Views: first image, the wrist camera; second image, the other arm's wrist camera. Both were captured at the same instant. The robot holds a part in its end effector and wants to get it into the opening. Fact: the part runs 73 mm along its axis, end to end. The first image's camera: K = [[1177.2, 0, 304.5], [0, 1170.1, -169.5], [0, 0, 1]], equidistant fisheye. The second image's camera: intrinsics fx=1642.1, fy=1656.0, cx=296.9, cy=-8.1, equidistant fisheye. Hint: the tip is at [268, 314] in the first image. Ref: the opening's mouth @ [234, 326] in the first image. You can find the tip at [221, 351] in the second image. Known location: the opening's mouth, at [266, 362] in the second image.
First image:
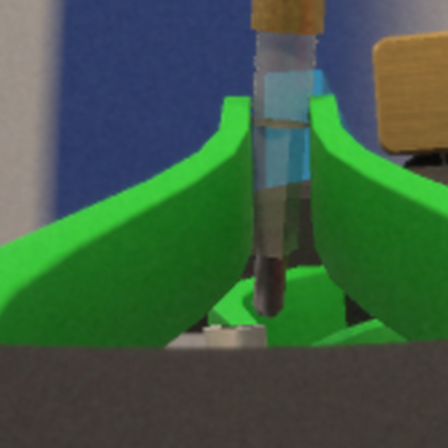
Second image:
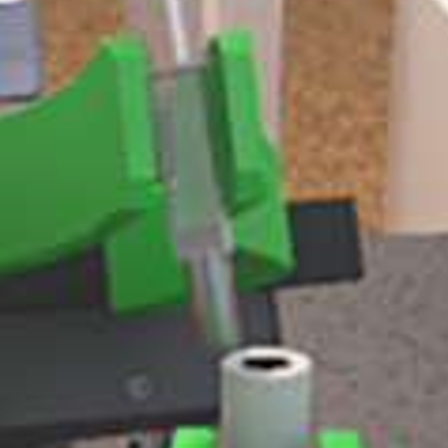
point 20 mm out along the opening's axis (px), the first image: [229, 189]
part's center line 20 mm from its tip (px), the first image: [276, 180]
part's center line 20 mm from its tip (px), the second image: [186, 153]
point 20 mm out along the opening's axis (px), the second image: [267, 168]
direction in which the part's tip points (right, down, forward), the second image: [0.18, 0.98, -0.13]
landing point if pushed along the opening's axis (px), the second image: [221, 368]
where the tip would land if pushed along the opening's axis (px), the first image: [268, 325]

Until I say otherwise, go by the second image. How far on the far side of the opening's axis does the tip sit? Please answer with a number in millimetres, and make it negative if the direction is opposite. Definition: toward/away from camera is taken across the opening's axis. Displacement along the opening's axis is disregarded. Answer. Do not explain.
-1.6

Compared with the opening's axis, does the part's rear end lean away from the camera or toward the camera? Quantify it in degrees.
14 degrees away

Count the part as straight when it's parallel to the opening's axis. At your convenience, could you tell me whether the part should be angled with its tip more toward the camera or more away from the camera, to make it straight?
Away

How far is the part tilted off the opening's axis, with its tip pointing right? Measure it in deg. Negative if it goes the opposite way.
10
